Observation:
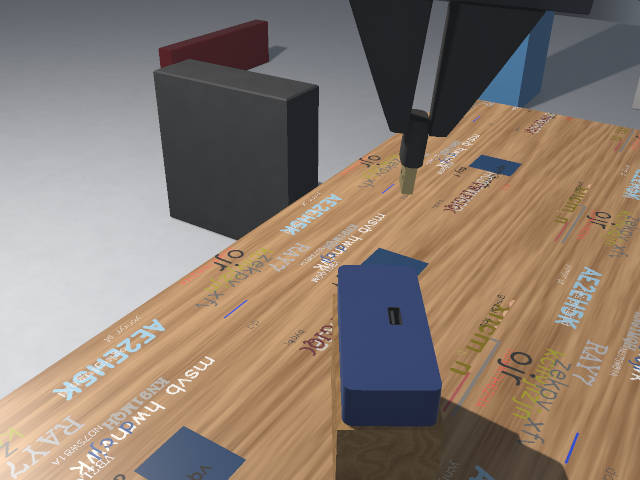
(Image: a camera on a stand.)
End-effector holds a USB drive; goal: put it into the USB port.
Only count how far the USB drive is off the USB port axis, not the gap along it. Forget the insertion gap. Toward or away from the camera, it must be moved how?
Away from the camera

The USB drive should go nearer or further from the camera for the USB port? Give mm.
Further, 4.1 mm.

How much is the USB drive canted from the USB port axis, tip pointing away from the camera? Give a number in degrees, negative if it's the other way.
+1

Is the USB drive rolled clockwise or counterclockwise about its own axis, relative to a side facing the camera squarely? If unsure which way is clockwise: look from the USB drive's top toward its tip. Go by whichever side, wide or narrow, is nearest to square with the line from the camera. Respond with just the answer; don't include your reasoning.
Counterclockwise
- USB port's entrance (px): (394, 315)
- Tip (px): (405, 187)
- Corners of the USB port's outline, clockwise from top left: (387, 307), (398, 307), (401, 324), (390, 324)
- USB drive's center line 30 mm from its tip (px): (418, 117)
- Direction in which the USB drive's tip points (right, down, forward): [-0.09, 0.84, 0.53]
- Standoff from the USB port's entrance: 67.0 mm
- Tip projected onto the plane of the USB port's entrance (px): (394, 321)
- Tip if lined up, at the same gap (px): (405, 183)
